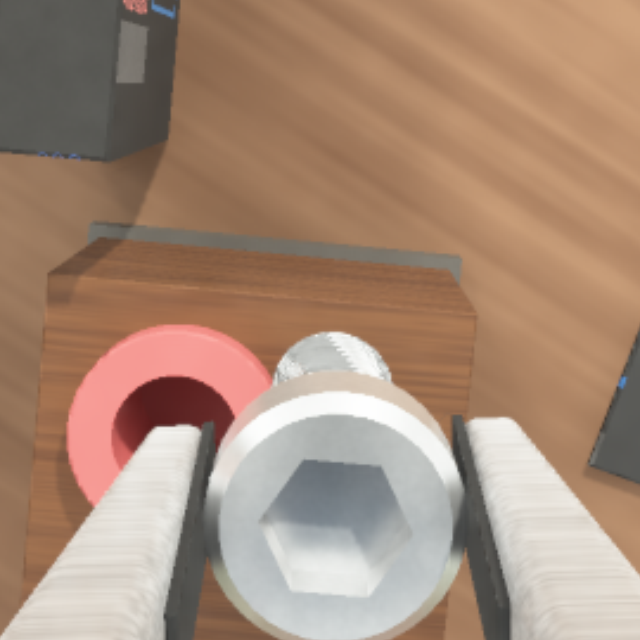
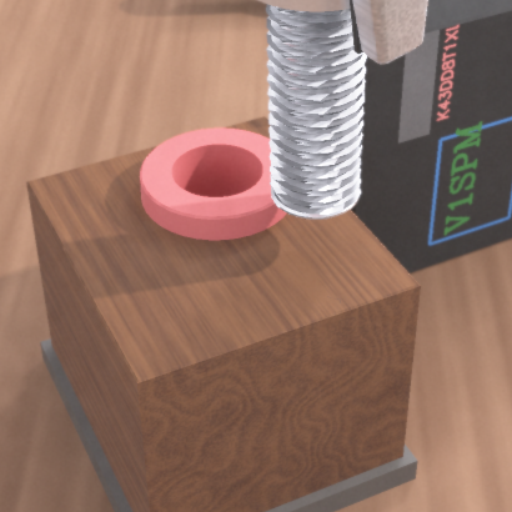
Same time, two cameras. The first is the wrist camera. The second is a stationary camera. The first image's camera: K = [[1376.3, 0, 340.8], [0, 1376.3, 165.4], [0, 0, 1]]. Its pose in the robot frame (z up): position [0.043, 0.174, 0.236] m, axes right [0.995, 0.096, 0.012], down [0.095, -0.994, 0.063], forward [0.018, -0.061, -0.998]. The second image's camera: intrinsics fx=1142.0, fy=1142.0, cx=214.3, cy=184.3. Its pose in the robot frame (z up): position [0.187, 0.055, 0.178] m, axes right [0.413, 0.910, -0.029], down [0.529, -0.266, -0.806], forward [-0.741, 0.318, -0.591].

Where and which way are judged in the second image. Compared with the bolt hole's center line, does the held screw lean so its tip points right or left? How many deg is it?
right, 1°
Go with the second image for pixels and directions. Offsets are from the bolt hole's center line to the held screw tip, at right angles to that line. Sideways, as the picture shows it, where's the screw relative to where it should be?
Too far right
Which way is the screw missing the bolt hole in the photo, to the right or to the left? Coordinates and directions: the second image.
It's missing it to the right.
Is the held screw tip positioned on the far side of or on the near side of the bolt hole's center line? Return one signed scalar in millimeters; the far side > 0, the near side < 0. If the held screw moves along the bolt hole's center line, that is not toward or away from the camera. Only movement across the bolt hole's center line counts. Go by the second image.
-13.7
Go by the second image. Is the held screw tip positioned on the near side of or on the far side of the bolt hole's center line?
near side
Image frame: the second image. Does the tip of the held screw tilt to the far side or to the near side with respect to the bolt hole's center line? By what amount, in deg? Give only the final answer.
far side, 1°
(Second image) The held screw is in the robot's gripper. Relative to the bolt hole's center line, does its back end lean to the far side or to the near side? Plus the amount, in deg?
near side, 1°
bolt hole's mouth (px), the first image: (175,438)
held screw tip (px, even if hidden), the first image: (331,389)
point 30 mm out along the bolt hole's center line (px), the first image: (145,508)
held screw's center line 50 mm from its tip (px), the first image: (335,518)
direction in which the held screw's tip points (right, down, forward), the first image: [-0.02, -0.08, 1.00]
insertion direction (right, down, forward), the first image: [-0.01, -0.06, 1.00]
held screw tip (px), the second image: (315,193)
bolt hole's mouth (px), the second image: (217,169)
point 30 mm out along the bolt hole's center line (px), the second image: (212,27)
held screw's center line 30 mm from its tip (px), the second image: (316,43)
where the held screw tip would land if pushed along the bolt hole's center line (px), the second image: (314,214)
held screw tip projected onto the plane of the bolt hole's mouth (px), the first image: (331,381)
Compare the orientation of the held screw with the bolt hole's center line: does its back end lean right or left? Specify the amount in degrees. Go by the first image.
0°
